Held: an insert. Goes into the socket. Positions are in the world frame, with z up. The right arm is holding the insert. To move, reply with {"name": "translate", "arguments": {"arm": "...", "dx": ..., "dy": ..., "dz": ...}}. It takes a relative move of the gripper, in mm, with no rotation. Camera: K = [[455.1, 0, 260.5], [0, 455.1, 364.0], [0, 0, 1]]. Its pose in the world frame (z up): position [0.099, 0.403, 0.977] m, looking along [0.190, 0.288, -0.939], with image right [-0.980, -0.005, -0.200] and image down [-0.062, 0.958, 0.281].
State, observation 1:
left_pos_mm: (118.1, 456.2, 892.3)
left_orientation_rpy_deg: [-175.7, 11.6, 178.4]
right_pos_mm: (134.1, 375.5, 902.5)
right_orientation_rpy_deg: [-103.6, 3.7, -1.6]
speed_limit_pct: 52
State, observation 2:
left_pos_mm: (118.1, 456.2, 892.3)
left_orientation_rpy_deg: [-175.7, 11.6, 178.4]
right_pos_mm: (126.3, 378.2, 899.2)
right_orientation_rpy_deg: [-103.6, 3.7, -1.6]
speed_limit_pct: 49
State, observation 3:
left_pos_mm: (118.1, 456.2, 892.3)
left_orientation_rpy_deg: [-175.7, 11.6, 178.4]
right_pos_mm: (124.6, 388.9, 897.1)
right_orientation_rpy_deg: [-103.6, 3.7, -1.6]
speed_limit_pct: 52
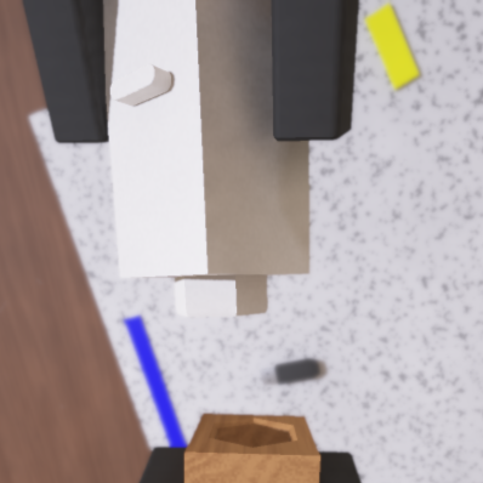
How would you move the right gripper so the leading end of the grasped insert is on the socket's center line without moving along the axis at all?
{"name": "translate", "arguments": {"arm": "right", "dx": -5.0, "dy": 0.9, "dz": -6.3}}

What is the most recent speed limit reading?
52%

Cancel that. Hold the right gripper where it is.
{"name": "translate", "arguments": {"arm": "right", "dx": 0.0, "dy": 0.0, "dz": 0.0}}
